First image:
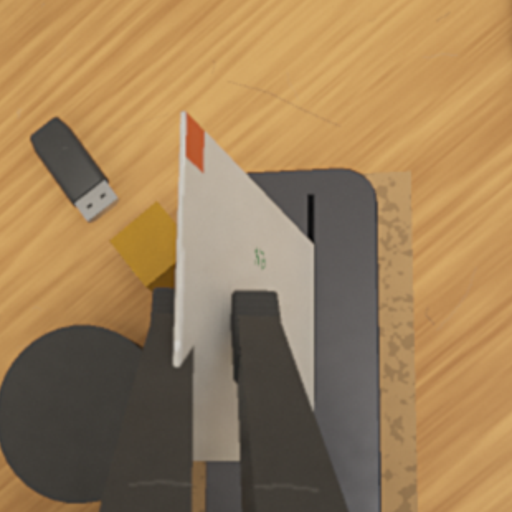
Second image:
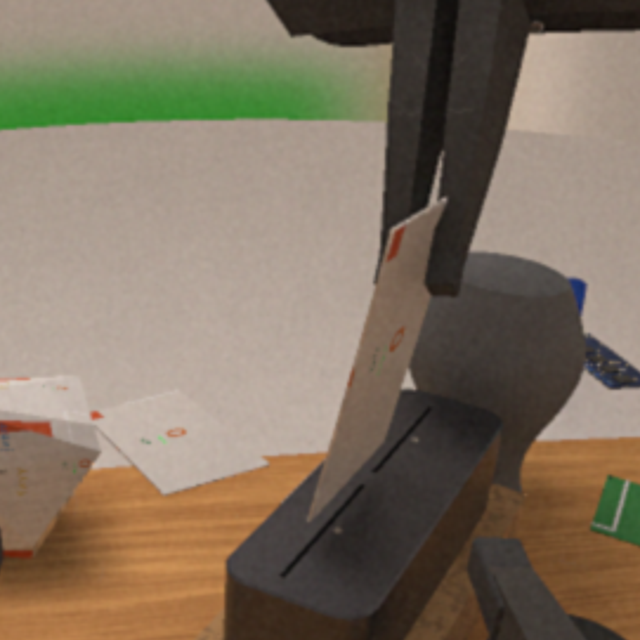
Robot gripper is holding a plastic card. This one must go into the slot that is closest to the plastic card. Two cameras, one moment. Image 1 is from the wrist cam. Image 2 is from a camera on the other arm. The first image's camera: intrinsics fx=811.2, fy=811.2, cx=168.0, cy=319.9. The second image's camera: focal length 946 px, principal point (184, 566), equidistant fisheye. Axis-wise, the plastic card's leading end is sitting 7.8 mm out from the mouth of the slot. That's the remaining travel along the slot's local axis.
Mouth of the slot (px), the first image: (310, 295)
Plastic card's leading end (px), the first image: (312, 351)
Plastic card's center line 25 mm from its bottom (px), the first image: (285, 336)
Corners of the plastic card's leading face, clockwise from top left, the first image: (310, 250), (313, 250), (313, 456), (310, 456)
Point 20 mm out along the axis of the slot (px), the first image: (305, 278)
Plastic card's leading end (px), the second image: (348, 479)
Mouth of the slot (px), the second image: (325, 527)
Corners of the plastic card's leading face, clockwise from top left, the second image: (379, 443), (381, 444), (311, 520), (308, 519)
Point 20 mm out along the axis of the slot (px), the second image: (331, 467)
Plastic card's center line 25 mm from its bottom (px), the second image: (370, 408)
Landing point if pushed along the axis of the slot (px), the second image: (345, 501)
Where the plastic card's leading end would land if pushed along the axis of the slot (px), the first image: (313, 355)

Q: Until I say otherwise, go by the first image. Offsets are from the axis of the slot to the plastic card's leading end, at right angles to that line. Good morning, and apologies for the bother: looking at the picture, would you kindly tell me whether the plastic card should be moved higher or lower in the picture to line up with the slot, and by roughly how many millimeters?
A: Higher, by 15.7 mm

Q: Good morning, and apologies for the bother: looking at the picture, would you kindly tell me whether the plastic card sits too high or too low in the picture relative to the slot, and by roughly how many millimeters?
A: Too low, by 15.7 mm

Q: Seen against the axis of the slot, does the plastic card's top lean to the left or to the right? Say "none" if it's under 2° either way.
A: Left

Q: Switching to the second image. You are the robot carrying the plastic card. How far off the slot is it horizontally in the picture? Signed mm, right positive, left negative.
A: +5.0 mm

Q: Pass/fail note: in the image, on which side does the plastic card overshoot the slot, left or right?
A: Right
